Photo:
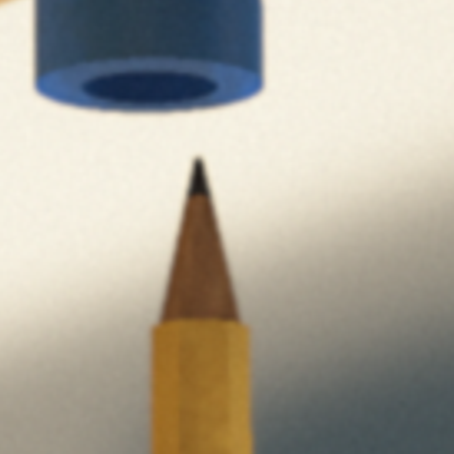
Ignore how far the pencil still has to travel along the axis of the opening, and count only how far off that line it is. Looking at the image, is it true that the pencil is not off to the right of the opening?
No
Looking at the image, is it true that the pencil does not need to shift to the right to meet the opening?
Yes
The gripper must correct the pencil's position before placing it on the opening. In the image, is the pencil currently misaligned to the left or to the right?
To the right
